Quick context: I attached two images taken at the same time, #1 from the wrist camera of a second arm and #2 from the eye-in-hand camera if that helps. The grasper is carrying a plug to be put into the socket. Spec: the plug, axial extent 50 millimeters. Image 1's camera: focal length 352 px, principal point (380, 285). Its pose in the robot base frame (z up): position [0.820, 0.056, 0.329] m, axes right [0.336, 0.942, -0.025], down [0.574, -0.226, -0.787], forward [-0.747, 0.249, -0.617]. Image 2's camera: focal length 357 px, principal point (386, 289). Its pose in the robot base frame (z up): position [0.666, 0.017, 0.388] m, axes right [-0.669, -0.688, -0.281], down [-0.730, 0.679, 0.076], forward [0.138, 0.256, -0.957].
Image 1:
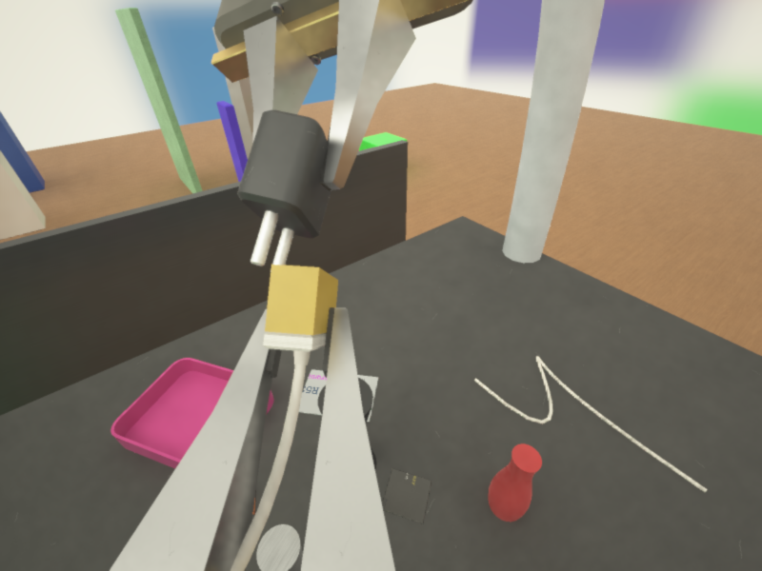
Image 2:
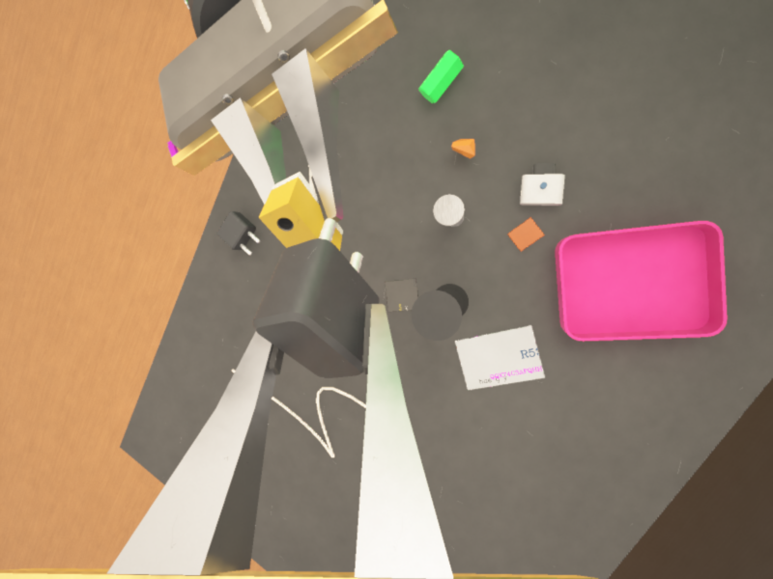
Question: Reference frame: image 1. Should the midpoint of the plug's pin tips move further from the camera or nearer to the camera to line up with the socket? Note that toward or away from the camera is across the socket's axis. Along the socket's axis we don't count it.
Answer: Nearer
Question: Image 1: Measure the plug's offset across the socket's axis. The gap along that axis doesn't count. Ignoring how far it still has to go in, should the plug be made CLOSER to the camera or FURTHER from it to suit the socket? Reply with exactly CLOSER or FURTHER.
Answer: CLOSER
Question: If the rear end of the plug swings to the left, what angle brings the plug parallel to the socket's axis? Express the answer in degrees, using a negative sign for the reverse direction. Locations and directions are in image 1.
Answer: 10
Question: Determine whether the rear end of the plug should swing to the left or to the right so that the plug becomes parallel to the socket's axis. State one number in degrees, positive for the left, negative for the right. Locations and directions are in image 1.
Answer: 10
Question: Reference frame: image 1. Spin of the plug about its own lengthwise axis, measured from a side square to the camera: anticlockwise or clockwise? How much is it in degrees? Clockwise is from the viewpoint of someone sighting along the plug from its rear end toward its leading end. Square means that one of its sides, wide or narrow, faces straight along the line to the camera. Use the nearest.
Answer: 22° clockwise
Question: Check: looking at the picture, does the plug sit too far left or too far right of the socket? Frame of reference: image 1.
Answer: Too far left
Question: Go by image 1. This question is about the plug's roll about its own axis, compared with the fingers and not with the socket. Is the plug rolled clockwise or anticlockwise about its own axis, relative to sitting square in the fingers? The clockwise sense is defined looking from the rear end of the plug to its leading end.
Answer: Anticlockwise
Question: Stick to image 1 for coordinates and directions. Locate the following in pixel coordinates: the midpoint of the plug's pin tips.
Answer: (267, 269)
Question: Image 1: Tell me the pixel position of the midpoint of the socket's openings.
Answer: (309, 273)
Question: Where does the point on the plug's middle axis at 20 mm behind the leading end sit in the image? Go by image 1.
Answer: (282, 216)
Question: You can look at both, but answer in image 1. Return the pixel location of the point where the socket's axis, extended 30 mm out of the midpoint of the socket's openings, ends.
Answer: (317, 186)
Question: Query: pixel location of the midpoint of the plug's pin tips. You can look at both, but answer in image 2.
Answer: (344, 239)
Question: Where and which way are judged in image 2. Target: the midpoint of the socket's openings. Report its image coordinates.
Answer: (300, 242)
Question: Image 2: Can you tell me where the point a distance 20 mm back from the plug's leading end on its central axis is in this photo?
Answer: (333, 278)
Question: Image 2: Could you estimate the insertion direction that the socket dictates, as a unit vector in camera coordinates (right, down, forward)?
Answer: [0.01, -0.72, 0.70]
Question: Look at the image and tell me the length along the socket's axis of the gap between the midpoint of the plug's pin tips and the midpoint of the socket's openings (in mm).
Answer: 1
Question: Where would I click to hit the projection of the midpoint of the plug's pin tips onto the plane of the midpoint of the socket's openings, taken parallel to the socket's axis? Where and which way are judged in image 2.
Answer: (345, 238)
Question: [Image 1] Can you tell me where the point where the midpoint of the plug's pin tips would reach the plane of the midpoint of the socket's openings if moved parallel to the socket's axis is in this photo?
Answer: (266, 272)
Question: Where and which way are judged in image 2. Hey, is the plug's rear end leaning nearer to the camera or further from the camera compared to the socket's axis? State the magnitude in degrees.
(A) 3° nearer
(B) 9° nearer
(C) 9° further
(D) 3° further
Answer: C
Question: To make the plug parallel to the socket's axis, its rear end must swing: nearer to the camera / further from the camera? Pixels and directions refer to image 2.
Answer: Nearer
